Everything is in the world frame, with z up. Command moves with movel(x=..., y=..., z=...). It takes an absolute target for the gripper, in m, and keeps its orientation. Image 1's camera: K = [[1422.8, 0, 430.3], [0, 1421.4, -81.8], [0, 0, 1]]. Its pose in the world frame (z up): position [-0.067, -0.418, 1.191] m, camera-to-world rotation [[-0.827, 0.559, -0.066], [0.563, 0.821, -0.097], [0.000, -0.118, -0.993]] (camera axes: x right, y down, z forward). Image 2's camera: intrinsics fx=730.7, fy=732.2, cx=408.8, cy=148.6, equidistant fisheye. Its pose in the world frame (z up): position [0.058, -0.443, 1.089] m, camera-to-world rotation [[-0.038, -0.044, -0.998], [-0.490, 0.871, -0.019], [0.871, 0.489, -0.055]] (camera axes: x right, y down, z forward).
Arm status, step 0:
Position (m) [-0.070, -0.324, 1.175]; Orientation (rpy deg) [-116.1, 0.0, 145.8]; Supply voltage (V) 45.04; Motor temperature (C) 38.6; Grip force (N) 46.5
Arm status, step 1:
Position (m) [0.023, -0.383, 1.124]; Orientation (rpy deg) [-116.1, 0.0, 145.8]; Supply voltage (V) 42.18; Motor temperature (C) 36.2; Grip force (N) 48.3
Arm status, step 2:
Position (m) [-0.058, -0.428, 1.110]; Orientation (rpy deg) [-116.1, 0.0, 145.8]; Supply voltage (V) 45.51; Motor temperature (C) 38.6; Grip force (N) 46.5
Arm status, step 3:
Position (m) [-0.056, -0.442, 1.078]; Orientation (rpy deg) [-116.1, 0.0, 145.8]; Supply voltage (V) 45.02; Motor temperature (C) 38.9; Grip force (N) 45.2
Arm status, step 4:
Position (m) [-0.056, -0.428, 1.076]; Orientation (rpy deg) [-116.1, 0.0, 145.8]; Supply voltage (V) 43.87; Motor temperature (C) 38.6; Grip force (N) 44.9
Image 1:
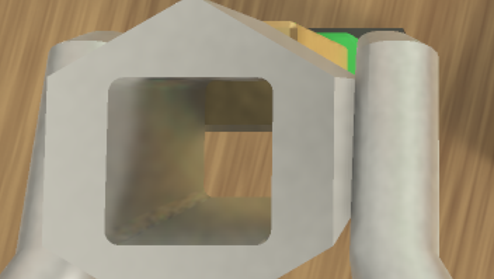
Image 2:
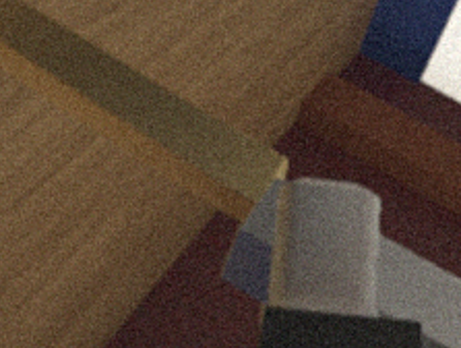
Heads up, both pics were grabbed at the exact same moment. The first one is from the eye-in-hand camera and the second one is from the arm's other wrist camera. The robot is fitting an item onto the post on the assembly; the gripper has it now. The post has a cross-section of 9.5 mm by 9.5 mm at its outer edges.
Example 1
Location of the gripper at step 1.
[0.023, -0.383, 1.124]
